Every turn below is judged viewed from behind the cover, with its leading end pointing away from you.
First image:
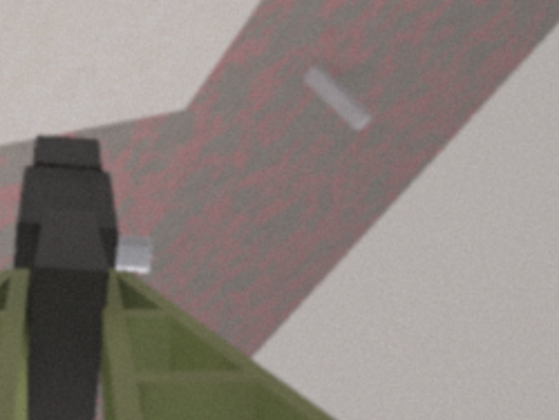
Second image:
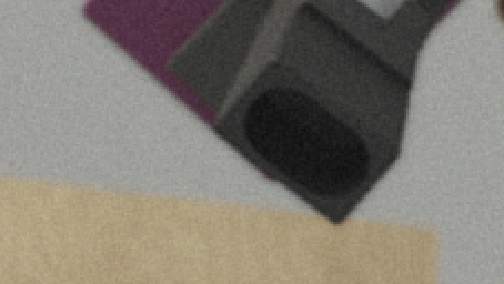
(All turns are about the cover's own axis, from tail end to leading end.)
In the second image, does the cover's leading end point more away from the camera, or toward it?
Toward
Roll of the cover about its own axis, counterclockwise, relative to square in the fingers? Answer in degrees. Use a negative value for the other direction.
-5
